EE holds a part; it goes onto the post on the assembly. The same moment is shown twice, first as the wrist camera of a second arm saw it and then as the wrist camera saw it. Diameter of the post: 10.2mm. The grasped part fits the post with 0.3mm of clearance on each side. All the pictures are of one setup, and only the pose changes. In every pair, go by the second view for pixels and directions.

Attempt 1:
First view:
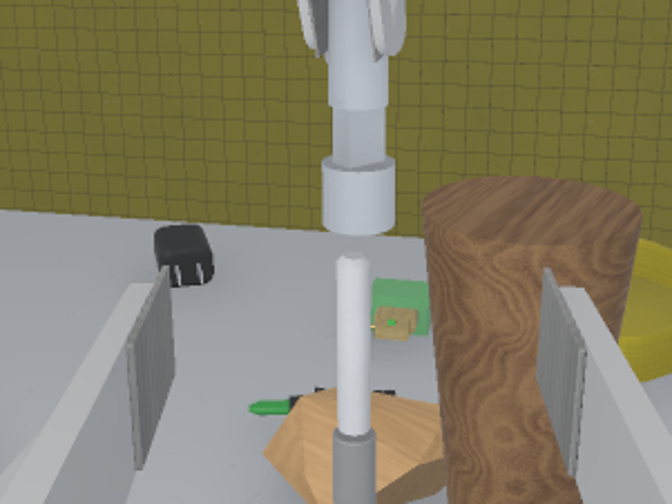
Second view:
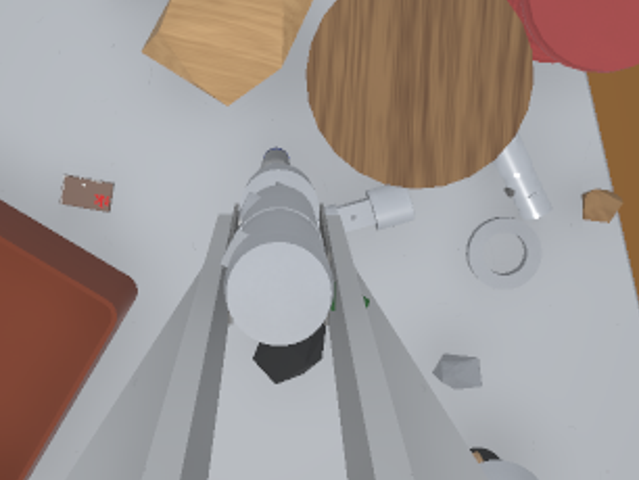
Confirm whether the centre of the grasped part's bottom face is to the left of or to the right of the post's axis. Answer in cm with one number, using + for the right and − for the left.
0.2

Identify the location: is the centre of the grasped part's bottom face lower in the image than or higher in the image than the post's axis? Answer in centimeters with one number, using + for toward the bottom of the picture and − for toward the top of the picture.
0.0
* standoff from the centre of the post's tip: 1.0 cm

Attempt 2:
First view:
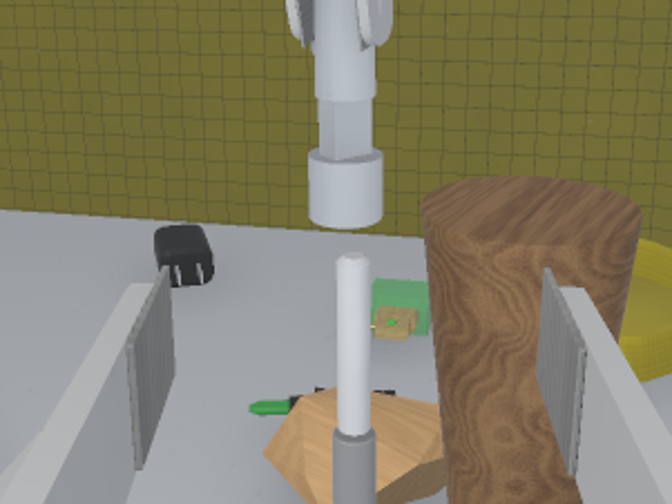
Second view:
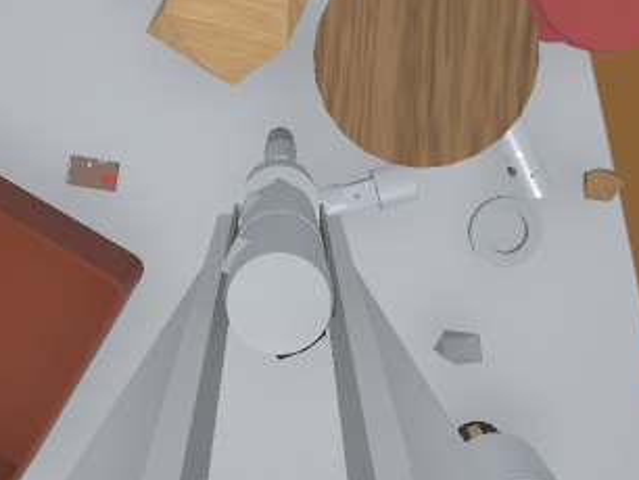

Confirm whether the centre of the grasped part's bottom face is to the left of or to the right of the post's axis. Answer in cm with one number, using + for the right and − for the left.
0.0

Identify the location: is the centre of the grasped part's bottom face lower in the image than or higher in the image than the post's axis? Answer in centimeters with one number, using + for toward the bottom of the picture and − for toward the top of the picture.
0.4
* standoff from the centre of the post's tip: 1.3 cm

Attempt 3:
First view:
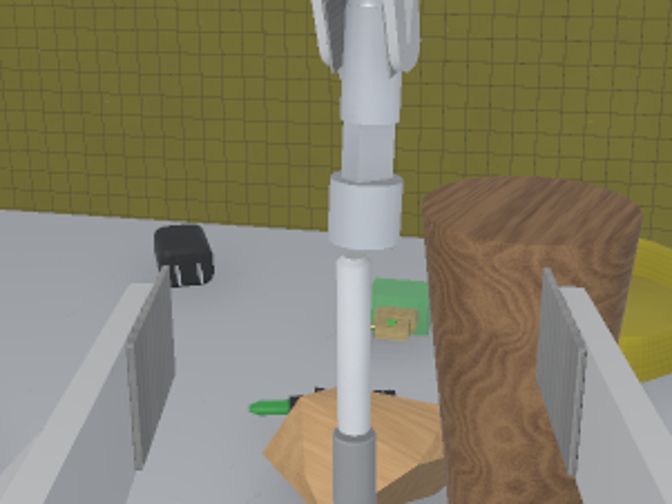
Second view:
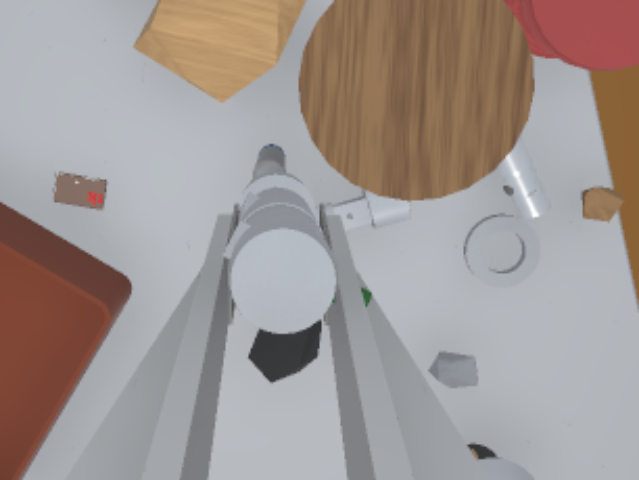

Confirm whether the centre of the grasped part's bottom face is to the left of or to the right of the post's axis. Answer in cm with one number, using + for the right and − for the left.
0.3

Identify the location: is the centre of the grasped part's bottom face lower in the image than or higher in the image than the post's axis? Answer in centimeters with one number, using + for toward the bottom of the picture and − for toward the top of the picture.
0.0
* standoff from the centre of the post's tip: 0.5 cm

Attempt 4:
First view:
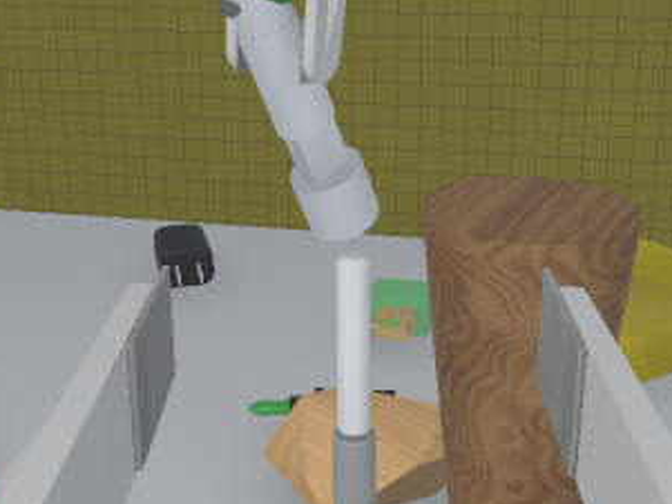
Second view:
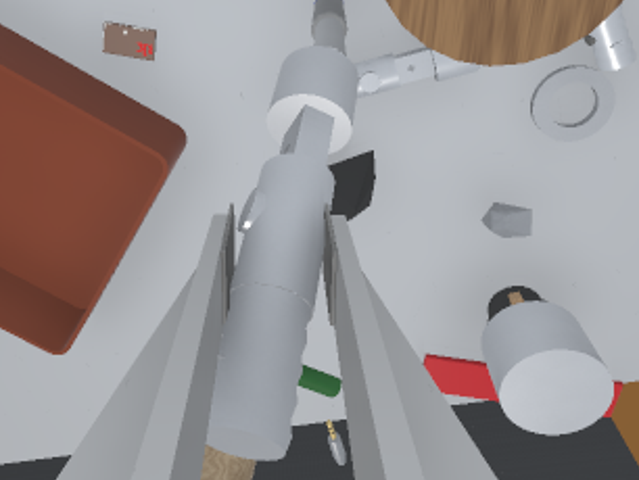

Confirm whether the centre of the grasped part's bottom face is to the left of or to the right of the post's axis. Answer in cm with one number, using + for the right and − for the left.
-0.3

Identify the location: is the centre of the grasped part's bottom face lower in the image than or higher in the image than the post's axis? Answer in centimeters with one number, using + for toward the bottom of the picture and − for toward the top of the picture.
0.0
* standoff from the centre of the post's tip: 1.1 cm

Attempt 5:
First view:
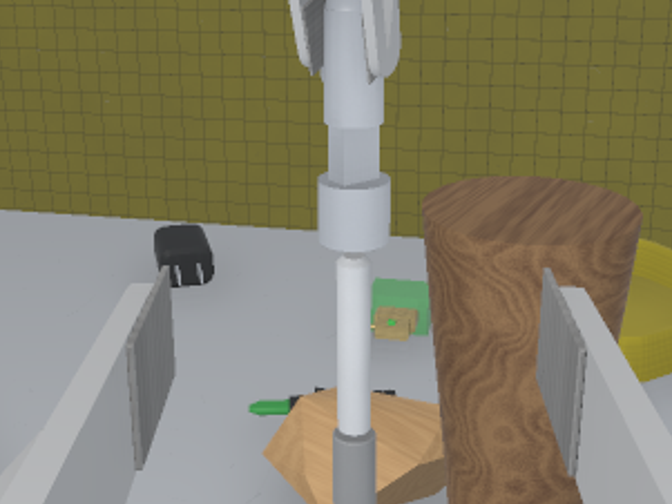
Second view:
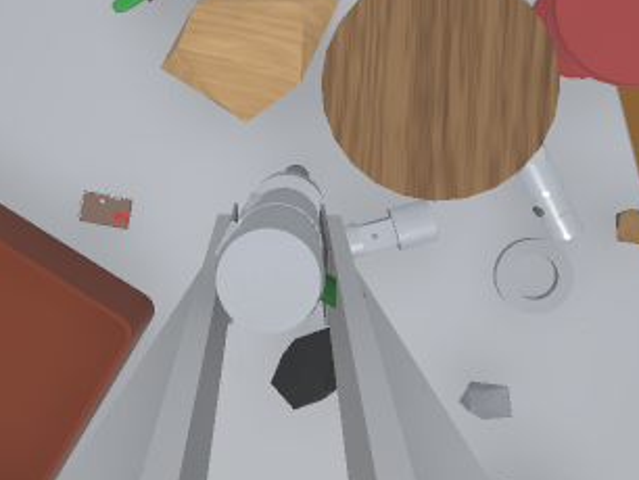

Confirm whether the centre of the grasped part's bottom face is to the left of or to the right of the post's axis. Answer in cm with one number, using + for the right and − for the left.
0.0

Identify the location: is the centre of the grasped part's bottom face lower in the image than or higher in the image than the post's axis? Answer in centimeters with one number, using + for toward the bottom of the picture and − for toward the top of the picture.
0.0
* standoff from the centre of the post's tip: 0.5 cm
